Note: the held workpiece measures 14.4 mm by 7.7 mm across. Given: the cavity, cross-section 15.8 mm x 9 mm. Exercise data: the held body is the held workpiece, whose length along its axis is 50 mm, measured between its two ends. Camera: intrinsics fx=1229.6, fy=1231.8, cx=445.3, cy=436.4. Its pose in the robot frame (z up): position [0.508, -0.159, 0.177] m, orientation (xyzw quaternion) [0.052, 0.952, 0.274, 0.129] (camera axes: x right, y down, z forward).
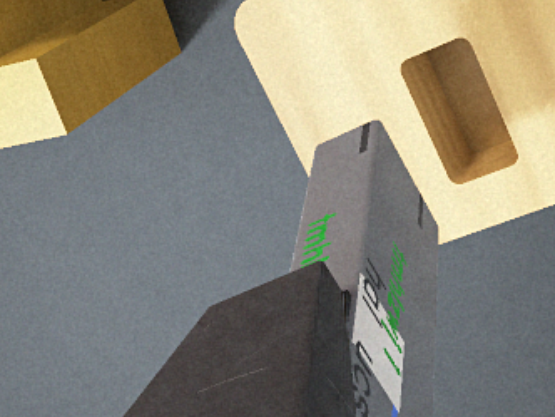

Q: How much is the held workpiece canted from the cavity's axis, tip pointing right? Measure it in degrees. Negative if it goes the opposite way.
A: -12
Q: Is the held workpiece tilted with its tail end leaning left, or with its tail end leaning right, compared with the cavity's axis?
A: right
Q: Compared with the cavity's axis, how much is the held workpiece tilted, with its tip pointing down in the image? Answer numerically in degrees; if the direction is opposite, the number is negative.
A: -6
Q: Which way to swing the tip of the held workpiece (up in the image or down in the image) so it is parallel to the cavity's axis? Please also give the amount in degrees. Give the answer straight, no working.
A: 6° down
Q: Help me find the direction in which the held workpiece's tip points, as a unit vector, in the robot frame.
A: [0.18, -0.15, -0.97]
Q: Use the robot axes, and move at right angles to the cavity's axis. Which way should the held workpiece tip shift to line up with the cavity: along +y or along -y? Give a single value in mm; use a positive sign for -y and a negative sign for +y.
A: 2
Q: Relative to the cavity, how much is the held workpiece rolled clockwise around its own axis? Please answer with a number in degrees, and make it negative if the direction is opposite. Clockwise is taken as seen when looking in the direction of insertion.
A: 0
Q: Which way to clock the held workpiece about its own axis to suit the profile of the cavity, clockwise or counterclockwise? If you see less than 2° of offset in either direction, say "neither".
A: neither
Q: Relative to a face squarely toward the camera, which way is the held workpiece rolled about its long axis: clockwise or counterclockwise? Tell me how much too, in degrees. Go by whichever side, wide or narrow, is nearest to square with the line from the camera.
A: 33° counterclockwise
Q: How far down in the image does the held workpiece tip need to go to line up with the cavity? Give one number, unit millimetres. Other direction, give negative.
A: -2
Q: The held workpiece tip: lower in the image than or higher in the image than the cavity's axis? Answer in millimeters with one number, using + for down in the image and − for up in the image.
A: 2
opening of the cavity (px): x=459, y=113
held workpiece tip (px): x=378, y=188
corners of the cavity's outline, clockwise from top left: x=396, y=63, x=466, y=33, x=521, y=162, x=453, y=187
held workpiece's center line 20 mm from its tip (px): x=366, y=293
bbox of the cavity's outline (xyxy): [396, 33, 521, 187]
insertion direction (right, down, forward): [0.22, -0.53, 0.82]
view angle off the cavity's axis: 22°
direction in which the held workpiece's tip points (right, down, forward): [0.01, -0.64, 0.77]
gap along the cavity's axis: 18 mm
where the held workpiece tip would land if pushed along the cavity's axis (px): x=419, y=130
